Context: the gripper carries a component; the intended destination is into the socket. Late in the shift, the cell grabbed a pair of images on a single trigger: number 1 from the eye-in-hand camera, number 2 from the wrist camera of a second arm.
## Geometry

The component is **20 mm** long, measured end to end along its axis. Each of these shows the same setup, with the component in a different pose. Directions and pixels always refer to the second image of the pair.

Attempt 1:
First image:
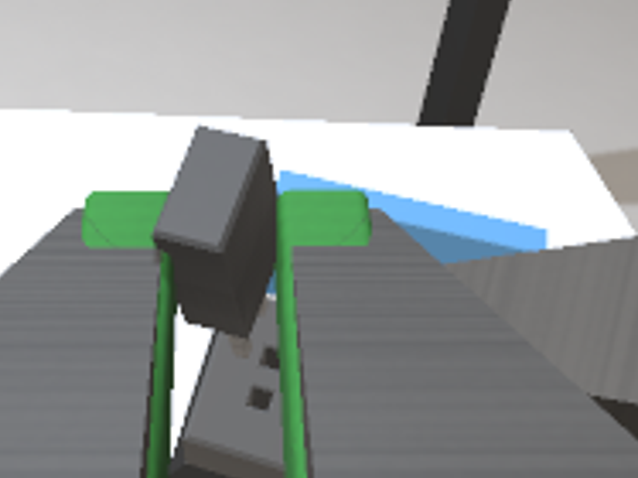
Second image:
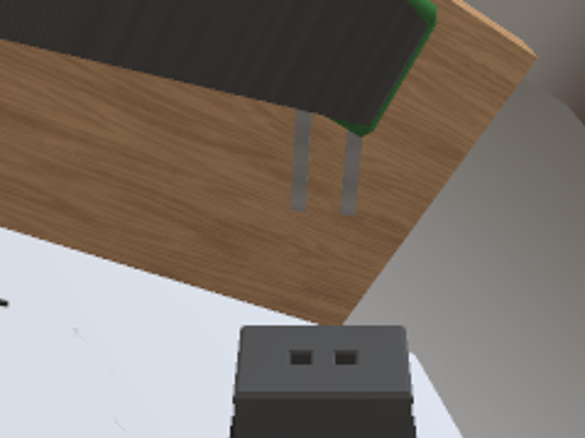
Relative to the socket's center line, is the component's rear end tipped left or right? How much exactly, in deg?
right, 4.3°
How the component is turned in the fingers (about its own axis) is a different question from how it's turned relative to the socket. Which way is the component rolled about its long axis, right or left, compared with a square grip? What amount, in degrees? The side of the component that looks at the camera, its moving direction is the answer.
left, 19.9°
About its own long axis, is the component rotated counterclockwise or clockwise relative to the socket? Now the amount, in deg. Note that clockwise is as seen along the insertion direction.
clockwise, 1.9°
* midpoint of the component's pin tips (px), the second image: (323, 211)
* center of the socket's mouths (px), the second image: (323, 357)
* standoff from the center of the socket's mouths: 10.9 mm

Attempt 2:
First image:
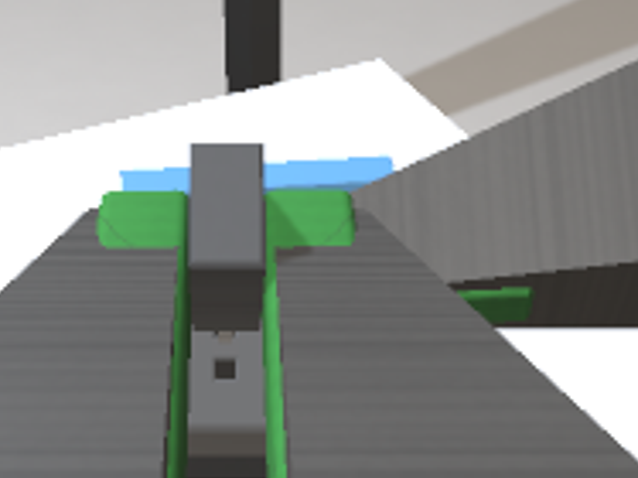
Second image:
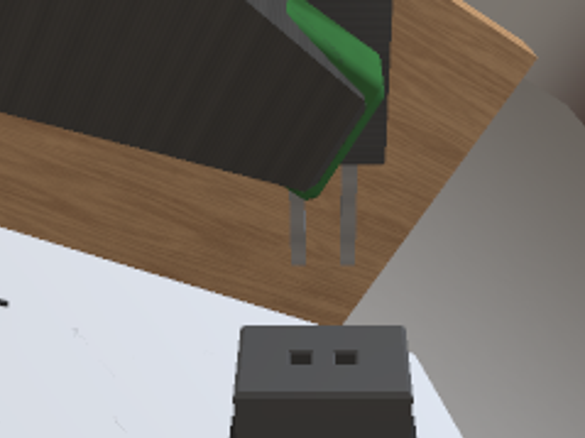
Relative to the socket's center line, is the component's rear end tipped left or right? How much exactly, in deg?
0.0°
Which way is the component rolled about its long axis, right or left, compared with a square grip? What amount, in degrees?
0.0°
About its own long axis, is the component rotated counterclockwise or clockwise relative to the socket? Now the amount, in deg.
0.0°
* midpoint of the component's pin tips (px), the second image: (322, 261)
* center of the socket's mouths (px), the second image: (323, 357)
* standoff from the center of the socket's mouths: 7.9 mm

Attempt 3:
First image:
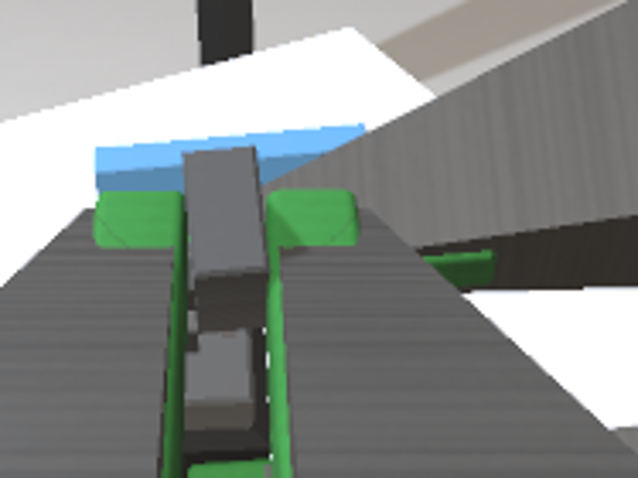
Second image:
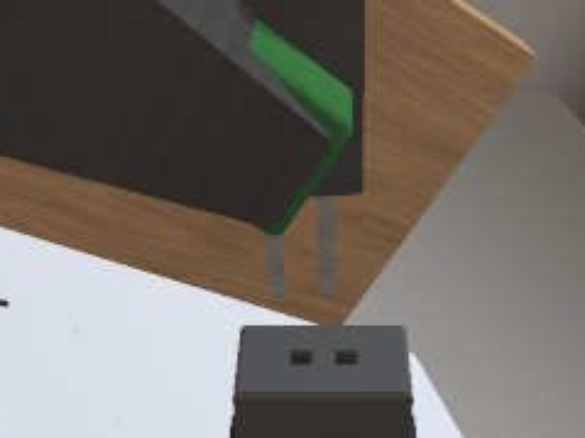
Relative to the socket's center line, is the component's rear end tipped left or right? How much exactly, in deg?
left, 1.3°
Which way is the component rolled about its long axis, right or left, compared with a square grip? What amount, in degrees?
right, 5.7°
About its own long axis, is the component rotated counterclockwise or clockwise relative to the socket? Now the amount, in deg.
counterclockwise, 3.5°
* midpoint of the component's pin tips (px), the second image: (303, 292)
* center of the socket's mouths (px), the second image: (323, 357)
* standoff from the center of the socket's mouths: 7.1 mm

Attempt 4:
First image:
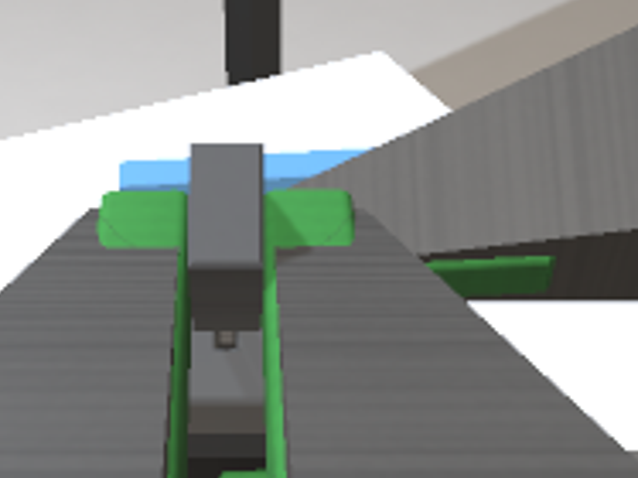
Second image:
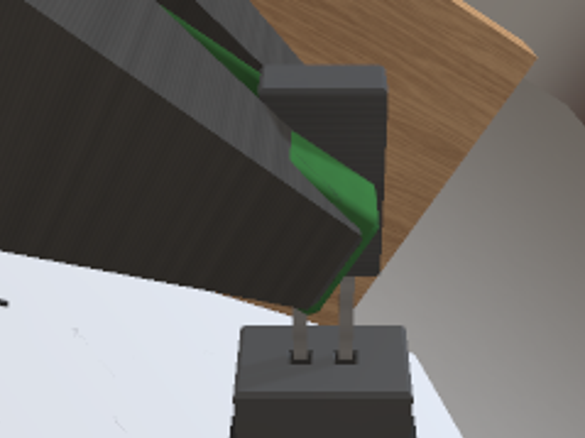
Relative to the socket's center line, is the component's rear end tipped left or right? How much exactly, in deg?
0.0°
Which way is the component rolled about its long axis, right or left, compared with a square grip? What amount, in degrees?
0.0°
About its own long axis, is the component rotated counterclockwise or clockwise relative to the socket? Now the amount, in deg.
0.0°
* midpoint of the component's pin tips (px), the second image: (323, 355)
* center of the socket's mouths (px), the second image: (323, 357)
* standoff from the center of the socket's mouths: 0.2 mm
